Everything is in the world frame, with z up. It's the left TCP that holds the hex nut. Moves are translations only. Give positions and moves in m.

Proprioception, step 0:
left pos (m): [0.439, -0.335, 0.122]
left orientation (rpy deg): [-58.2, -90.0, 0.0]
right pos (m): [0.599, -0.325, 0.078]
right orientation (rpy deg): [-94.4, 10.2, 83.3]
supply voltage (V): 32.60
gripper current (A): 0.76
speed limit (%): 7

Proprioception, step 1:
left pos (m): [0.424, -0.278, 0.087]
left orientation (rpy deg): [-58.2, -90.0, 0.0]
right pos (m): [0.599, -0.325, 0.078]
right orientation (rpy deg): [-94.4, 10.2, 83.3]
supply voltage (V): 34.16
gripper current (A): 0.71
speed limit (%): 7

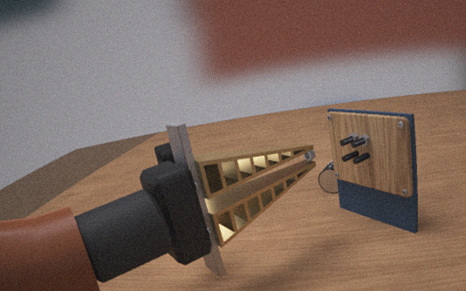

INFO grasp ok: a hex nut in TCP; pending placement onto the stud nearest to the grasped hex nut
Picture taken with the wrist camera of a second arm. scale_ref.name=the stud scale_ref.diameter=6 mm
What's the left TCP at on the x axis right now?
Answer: 0.424
